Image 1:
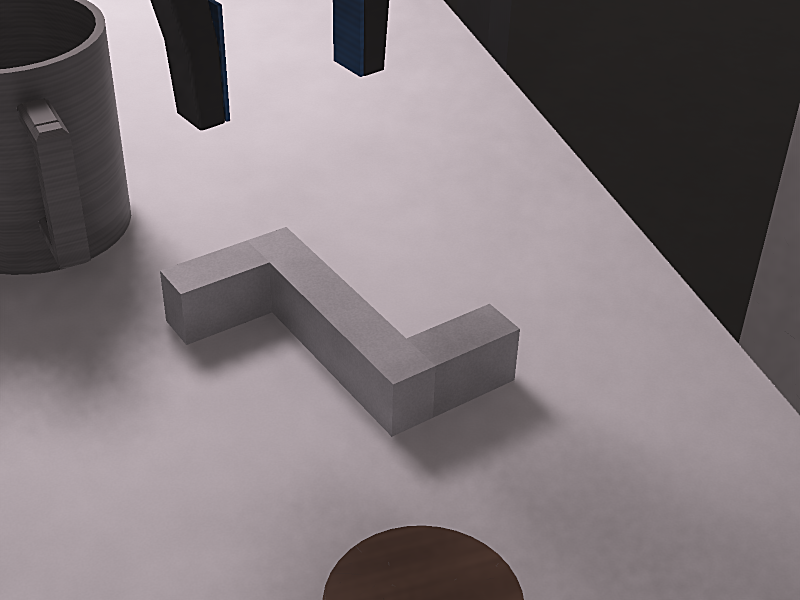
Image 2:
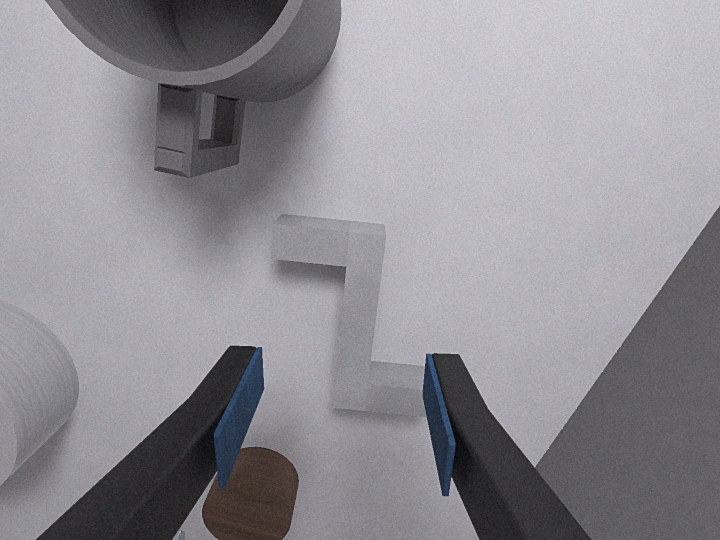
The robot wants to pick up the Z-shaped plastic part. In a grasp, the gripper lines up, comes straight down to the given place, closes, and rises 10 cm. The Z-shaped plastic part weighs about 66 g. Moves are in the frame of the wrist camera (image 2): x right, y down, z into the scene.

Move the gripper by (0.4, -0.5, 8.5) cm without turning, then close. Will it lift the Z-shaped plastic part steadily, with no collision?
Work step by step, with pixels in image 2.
Open fingertips: (309, 320) and (407, 324)
Their height above the table: 1.7 cm
Way in: clear.
The fingers overlap it by 0.7 cm from their tips.
Width at the pads: 1.8 cm
Once gripped, the pads press on it head-on.
Weight: about 66 g
Center of mass: (358, 318), 0.0 cm horizontally from the middle of where it's gripped
The pads can hold that.
Answer: Yes

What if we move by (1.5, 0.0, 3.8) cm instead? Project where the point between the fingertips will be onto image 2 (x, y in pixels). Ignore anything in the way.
(382, 348)

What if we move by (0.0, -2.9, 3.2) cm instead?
(346, 278)
